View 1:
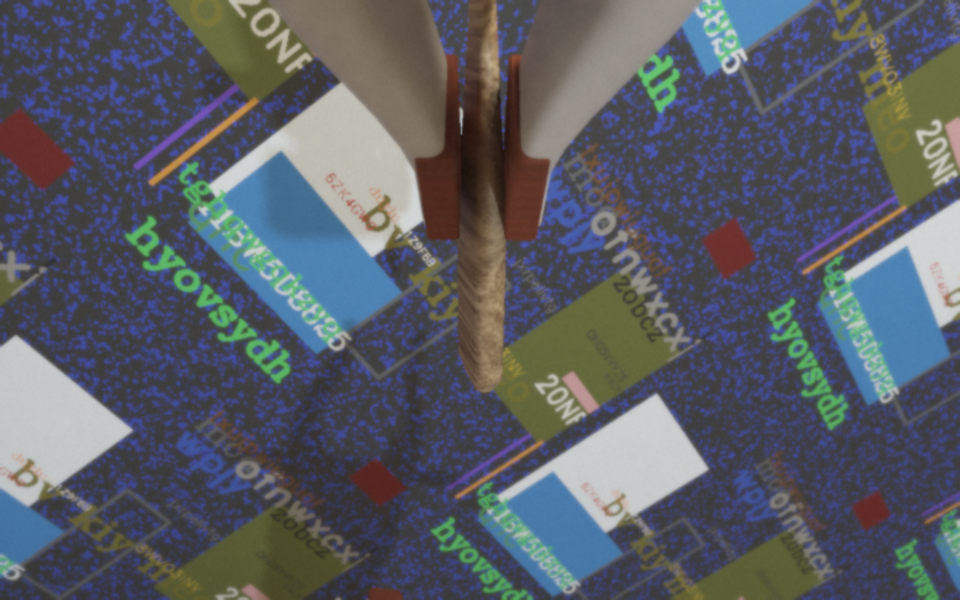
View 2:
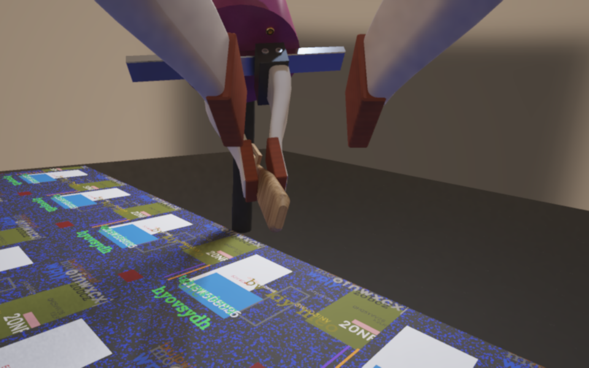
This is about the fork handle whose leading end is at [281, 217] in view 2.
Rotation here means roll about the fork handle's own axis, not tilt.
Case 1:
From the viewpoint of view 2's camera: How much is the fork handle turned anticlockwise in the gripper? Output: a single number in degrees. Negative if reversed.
-19
